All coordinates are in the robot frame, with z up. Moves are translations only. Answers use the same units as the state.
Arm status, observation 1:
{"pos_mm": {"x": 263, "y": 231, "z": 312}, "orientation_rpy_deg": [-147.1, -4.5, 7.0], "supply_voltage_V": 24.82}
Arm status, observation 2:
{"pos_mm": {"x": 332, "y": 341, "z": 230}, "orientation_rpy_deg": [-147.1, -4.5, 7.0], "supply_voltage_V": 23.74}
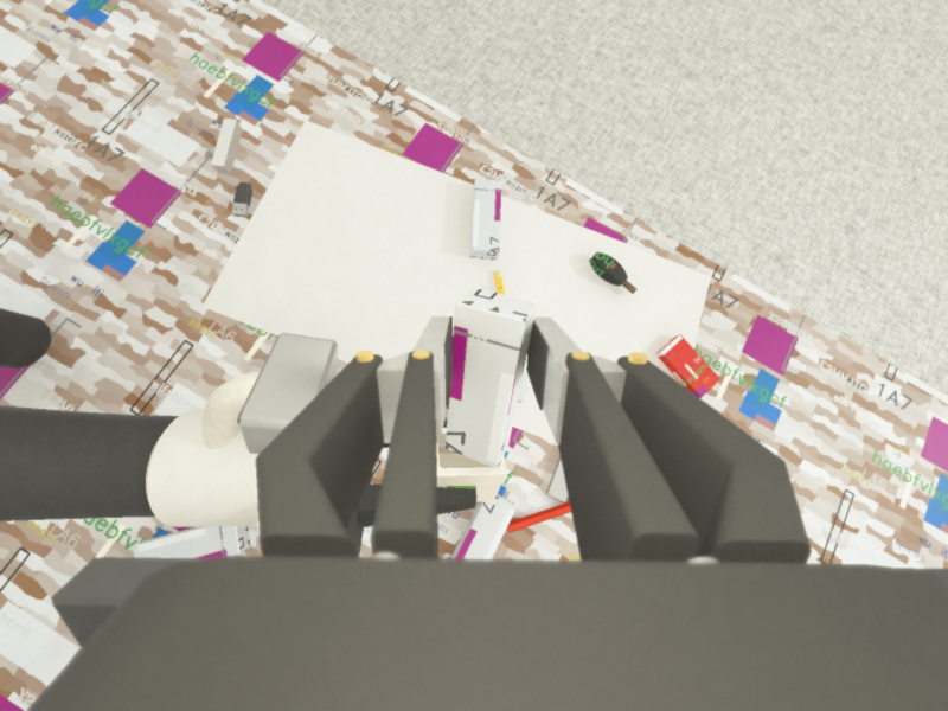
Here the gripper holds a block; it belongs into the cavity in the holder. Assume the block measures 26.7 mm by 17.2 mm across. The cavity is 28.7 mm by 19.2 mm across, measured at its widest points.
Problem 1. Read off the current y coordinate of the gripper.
341 mm
